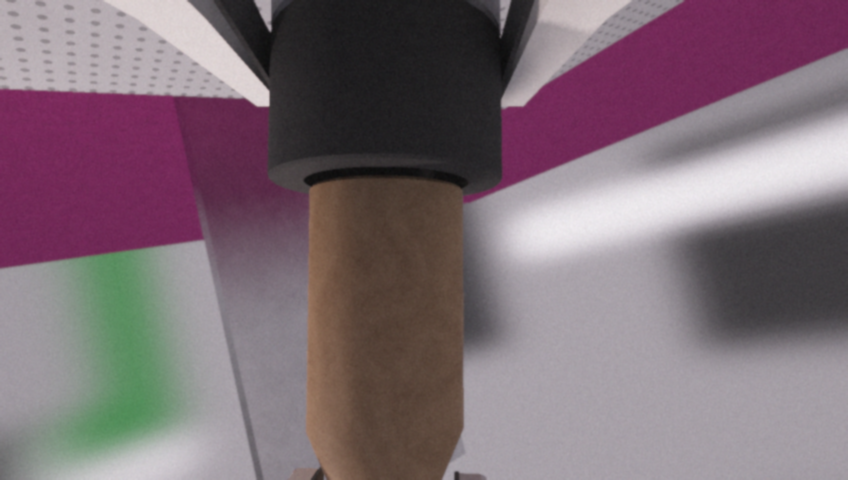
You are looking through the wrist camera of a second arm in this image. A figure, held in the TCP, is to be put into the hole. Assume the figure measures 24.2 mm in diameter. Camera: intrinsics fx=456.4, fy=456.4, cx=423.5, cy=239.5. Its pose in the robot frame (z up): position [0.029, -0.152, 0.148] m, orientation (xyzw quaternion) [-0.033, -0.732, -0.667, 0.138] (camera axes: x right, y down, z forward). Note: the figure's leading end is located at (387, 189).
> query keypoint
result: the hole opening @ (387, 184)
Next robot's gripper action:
It's lined up and straight, so push it straight in.
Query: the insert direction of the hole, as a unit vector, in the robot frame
[-0.24, -0.05, -0.97]
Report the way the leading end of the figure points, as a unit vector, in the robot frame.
[-0.24, -0.05, -0.97]
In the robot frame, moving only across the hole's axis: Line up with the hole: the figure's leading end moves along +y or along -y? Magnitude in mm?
0.0 mm
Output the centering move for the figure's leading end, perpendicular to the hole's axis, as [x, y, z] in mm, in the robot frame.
[0.0, 0.0, 0.0]
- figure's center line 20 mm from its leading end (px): (386, 315)
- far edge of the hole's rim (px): (387, 196)
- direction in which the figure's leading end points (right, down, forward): [0.00, -1.00, 0.06]
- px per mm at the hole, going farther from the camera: 1.1
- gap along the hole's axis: 0.9 mm
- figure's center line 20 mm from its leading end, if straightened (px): (386, 315)
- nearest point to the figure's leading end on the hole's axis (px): (387, 189)
